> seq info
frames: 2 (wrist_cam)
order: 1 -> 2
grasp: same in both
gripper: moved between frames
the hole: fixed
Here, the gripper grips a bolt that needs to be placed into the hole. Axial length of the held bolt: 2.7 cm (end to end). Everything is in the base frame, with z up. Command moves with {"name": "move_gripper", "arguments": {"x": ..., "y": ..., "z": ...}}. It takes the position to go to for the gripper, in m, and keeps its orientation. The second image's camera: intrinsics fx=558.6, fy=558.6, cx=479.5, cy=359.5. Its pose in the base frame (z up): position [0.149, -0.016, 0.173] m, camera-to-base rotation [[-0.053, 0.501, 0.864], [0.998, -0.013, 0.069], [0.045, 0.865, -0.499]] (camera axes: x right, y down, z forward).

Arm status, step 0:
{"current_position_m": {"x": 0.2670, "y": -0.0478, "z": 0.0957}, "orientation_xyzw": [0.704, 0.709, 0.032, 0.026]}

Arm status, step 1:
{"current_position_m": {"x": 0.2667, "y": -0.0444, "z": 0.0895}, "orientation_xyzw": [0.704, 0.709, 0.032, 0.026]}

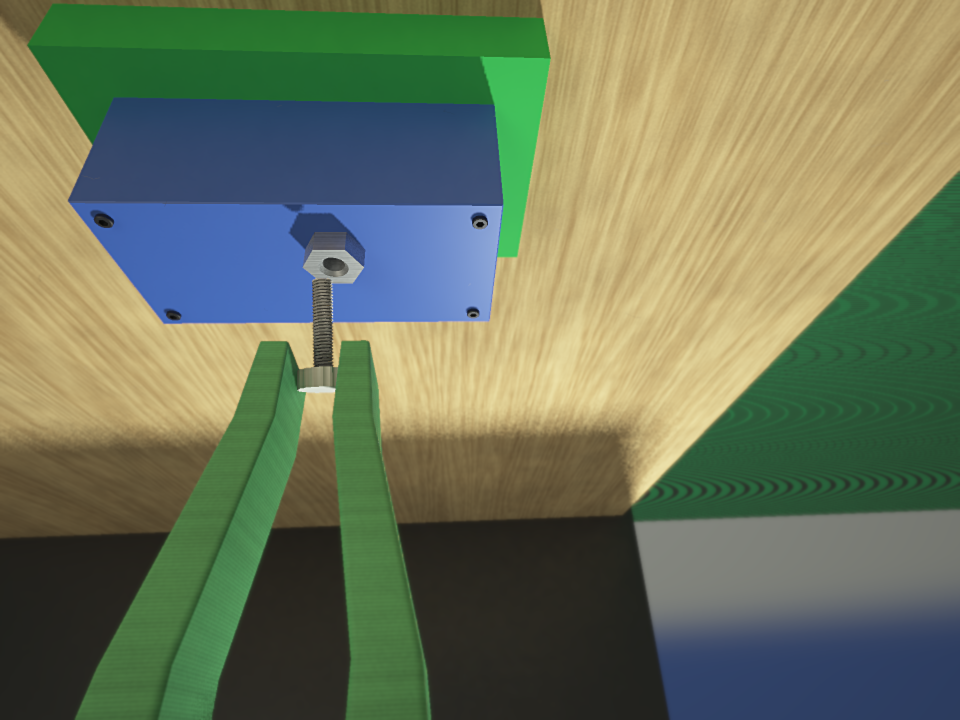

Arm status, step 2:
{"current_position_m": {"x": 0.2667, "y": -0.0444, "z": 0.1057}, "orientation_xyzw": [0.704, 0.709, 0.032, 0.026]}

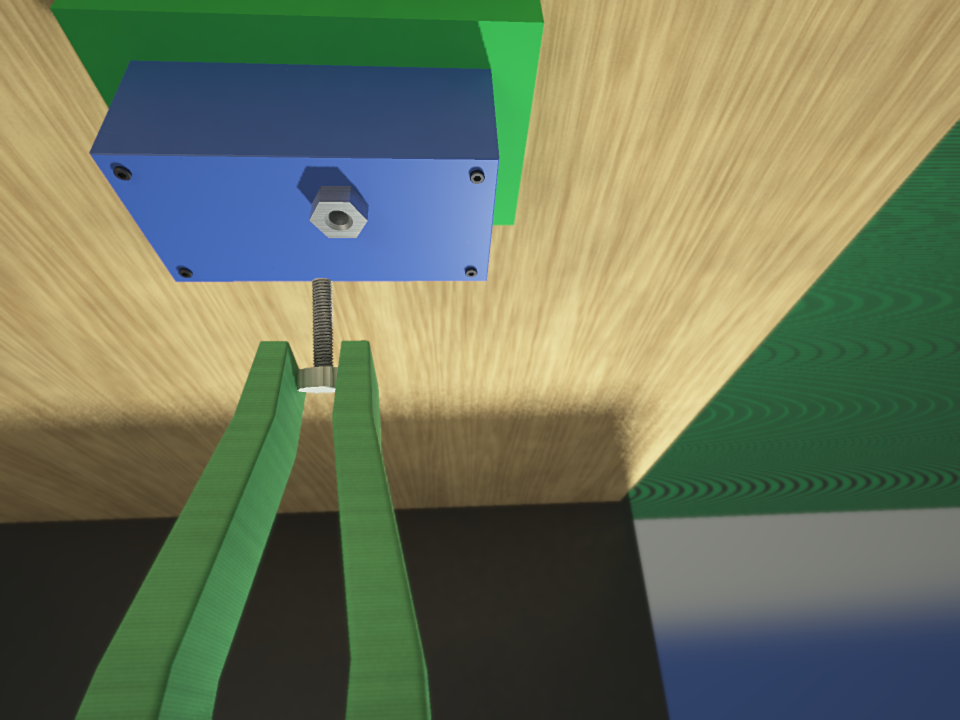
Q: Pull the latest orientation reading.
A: [0.704, 0.709, 0.032, 0.026]
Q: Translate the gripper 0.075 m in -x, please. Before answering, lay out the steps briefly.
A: Now at {"x": 0.2667, "y": -0.0444, "z": 0.1057}
Move by {"x": -0.0750, "y": 0.0000, "z": 0.0000}
x: 0.2667 - 0.0750 = 0.1917
y: -0.0444 + 0.0000 = -0.0444
z: 0.1057 + 0.0000 = 0.1057
So: {"name": "move_gripper", "arguments": {"x": 0.1917, "y": -0.0444, "z": 0.1057}}
